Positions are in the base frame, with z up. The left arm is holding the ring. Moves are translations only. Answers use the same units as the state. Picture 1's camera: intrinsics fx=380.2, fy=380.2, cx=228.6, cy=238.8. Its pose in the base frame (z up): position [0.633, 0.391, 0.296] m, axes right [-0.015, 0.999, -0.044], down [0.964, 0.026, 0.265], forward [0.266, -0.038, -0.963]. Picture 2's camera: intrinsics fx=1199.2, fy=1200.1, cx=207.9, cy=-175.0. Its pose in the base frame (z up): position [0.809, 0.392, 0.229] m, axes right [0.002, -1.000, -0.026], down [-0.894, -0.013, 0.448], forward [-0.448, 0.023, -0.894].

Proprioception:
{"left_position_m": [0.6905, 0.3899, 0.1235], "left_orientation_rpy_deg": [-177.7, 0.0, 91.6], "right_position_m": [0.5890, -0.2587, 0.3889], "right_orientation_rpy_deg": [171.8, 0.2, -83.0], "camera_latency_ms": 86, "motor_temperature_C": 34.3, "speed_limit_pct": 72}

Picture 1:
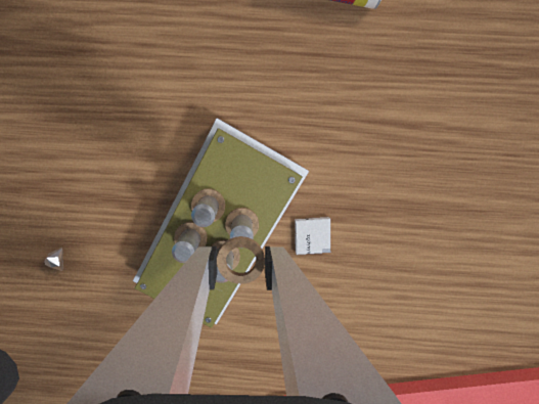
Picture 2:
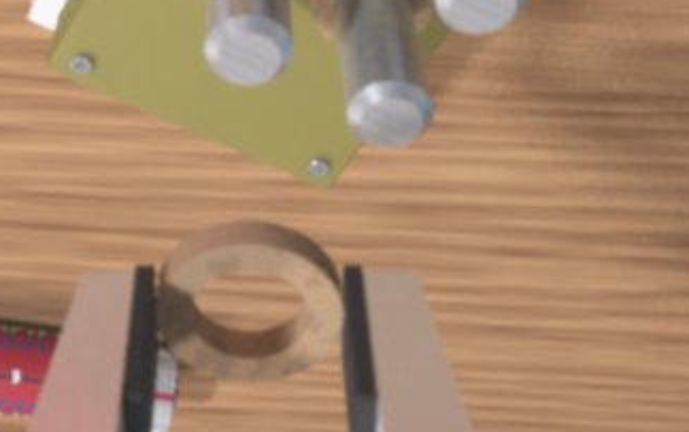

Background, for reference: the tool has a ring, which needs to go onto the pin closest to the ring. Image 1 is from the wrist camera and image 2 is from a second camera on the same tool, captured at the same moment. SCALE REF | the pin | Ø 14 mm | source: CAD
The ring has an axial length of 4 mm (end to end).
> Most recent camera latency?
86 ms
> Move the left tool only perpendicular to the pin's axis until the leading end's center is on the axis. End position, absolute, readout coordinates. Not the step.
[0.6919, 0.3897, 0.1235]
